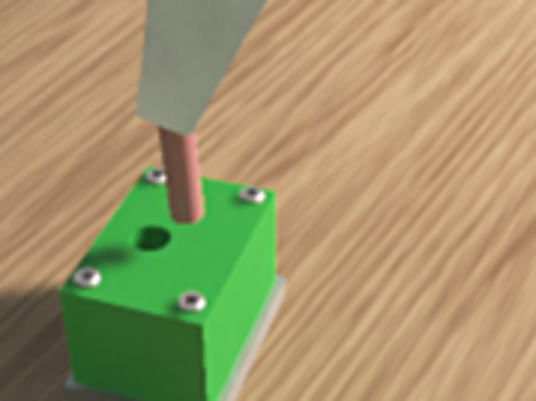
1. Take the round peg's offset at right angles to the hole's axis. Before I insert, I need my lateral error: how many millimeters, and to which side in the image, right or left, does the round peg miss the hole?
10 mm, right

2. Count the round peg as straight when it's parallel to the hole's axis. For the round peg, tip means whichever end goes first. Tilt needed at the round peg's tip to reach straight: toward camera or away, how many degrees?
Toward, 8°

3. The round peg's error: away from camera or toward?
Toward the camera.
